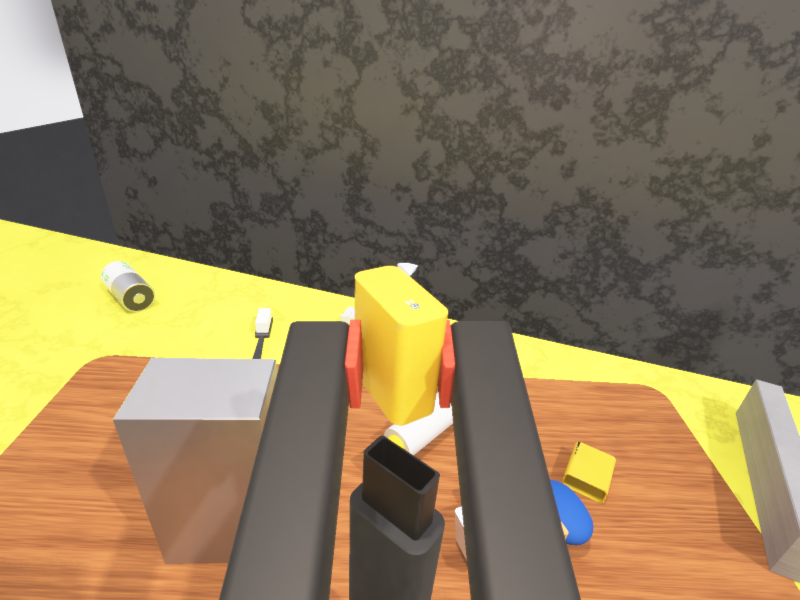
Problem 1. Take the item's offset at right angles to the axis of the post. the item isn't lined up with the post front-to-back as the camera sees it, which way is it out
back, away from the camera
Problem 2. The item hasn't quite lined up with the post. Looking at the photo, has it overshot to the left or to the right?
It has overshot to the left.
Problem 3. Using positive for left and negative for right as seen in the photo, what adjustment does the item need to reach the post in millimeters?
-4 mm
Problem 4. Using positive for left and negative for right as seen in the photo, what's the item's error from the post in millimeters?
+4 mm
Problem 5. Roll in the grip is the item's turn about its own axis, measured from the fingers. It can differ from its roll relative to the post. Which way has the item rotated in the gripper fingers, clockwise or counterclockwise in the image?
Counterclockwise
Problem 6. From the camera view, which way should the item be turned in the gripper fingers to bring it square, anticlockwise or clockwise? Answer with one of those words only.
clockwise
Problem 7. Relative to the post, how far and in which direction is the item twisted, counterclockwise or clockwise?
It's twisted 21° clockwise.
